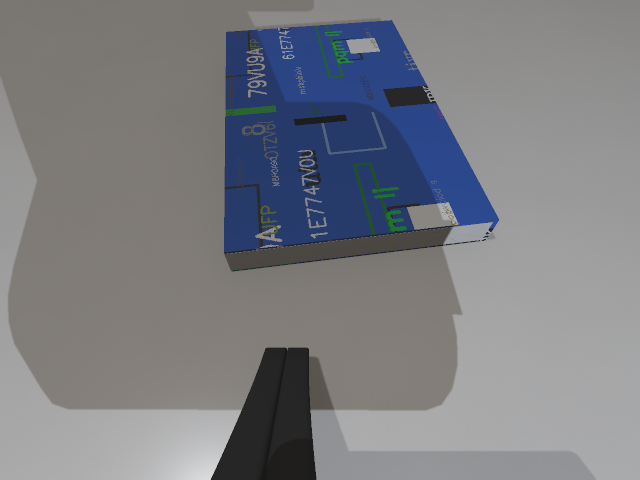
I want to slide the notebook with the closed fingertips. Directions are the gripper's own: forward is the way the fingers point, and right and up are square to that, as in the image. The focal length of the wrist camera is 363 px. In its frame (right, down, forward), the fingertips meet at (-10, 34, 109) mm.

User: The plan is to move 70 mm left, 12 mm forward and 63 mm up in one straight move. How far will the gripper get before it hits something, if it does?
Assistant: All the way

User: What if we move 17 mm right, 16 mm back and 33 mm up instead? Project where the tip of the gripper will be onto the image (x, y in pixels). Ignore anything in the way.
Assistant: (350, 267)
